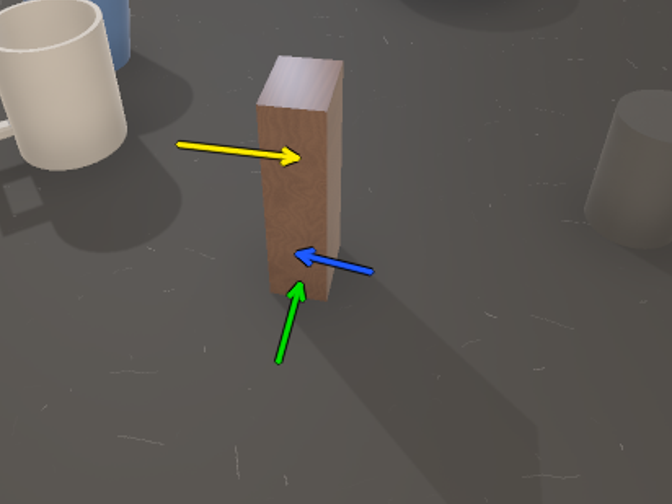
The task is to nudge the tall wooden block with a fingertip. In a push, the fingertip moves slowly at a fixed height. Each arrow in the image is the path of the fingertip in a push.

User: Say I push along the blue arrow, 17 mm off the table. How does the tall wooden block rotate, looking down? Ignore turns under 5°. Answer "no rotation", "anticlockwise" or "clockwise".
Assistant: clockwise
